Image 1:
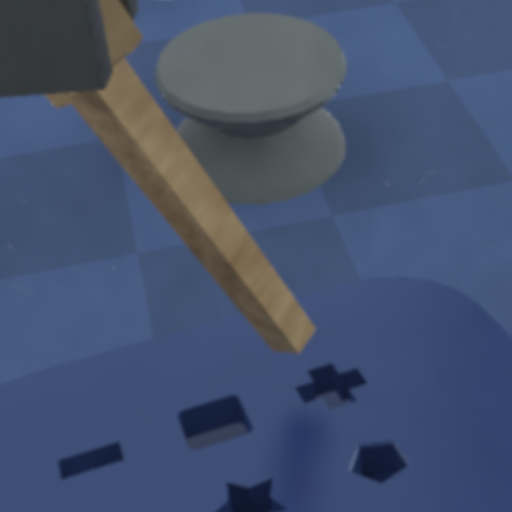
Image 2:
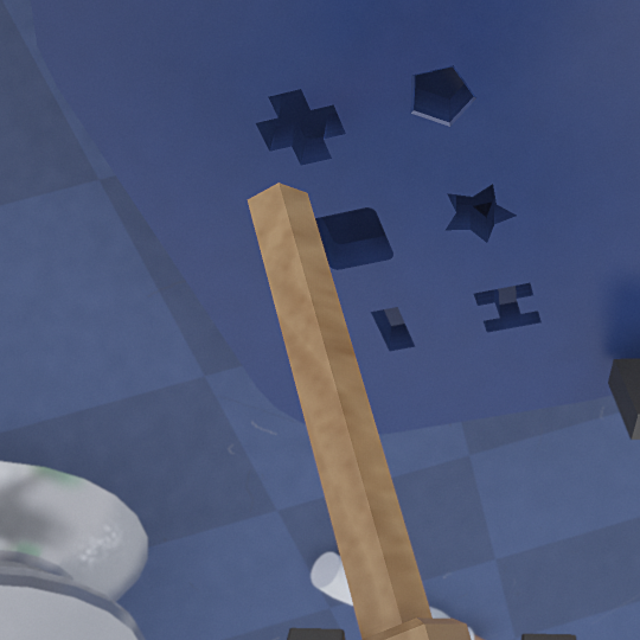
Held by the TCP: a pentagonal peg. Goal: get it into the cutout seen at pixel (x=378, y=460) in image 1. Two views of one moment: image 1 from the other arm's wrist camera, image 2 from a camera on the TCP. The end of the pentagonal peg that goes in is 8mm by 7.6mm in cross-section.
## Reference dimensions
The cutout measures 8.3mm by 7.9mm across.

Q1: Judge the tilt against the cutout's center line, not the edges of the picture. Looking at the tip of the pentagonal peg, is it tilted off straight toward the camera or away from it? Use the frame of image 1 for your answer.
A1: Away

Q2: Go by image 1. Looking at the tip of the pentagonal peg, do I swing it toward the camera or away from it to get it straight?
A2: Toward

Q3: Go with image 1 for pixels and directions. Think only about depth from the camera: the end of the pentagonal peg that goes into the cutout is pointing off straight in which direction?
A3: Away from the camera

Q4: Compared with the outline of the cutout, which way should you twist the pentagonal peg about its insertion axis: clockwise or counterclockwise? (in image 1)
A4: Twist it clockwise.

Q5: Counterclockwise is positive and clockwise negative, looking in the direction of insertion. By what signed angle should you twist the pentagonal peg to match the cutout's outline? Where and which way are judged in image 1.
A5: -11°

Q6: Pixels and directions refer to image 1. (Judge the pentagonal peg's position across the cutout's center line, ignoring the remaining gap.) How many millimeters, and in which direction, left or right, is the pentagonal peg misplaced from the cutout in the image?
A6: 11.0 mm, left

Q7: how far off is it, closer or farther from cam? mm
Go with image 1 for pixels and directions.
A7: farther, 21.4 mm

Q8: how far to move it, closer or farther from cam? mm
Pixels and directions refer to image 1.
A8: closer, 21.4 mm

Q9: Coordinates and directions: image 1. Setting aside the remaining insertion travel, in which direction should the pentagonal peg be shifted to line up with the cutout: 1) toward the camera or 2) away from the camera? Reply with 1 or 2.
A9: 1

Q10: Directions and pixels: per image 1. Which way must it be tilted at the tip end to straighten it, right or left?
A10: left
